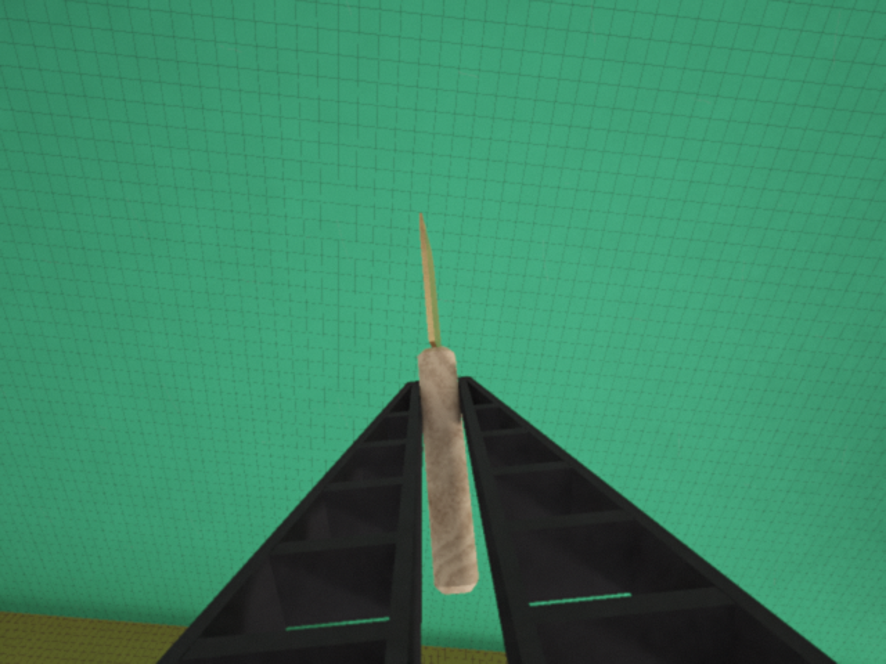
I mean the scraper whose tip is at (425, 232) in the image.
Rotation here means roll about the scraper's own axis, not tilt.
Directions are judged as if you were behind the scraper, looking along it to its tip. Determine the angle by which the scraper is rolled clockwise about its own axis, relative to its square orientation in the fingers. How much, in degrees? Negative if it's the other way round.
-5
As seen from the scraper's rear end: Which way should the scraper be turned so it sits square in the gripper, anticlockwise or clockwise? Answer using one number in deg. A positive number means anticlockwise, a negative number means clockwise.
-5
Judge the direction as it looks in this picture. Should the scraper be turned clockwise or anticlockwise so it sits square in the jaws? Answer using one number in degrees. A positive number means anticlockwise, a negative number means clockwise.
-5
